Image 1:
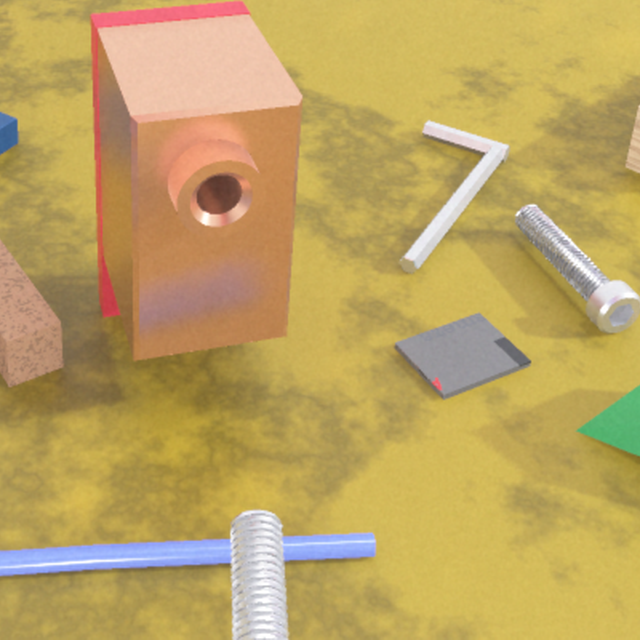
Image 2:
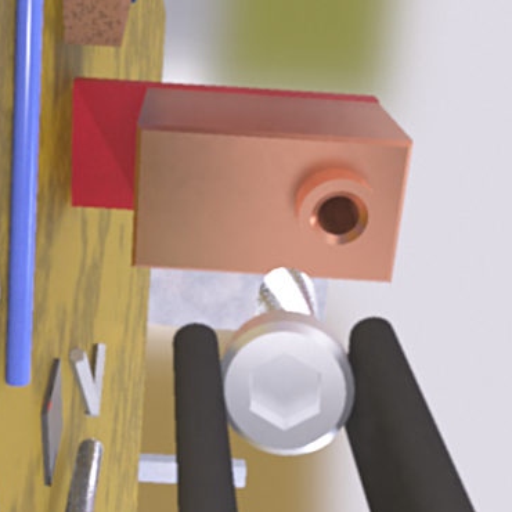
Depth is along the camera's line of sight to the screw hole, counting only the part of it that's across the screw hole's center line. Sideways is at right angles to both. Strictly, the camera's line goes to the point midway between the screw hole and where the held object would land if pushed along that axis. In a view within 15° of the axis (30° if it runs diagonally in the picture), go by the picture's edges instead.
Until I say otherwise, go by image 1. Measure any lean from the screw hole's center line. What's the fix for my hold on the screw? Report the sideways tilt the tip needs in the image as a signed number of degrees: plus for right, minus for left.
-16°
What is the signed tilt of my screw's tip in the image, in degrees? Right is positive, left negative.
16°
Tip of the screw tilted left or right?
Right
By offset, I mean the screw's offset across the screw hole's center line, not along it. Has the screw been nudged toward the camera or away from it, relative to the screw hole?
Away from it
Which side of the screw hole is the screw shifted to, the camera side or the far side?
The far side, 18 mm.
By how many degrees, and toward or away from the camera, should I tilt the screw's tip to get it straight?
2 degrees, away from the camera.
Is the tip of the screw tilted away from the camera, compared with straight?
No
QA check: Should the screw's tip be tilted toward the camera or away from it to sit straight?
The tip should be tilted 2° away from the camera.
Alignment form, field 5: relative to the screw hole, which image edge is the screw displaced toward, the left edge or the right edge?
Left edge
